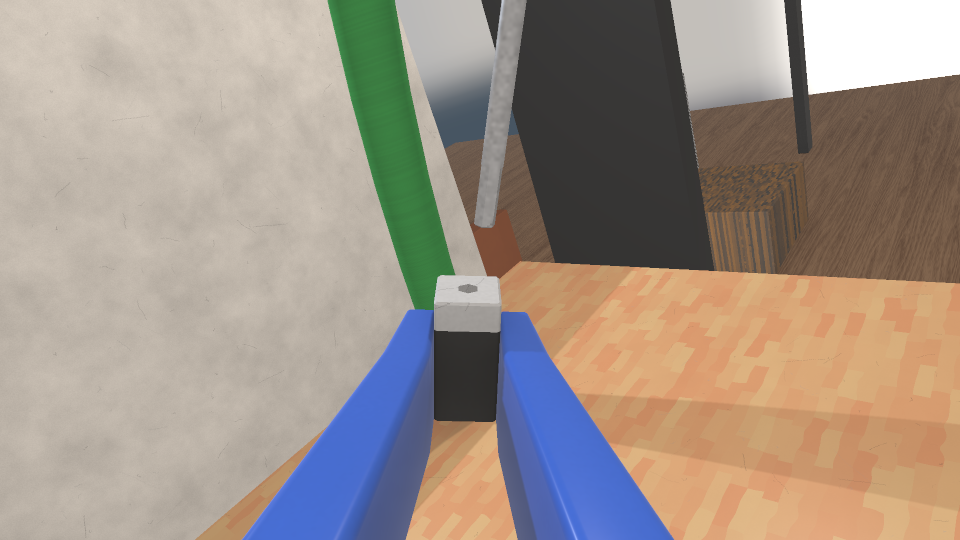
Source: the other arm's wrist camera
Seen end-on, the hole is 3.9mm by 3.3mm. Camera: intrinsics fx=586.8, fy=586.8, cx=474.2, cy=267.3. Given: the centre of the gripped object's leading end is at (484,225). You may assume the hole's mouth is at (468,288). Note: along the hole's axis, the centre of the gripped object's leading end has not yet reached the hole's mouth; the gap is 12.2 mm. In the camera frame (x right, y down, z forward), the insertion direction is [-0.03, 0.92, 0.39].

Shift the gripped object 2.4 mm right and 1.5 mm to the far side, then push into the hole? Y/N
No. That move goes the wrong way. Tilt the gripped object's tail end 5° left and 2° to the near side, pivoting on its tip. Roll it 15° counterclockwise, as seen from its tail end. Shift the gripped object 2.4 mm left and 1.5 mm to the far side. Then push it straight in.
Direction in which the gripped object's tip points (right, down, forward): [-0.12, 0.93, 0.36]
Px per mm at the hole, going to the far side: 2.4
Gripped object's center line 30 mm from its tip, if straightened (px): (491,28)
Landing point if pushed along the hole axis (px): (481,292)
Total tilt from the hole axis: 6°
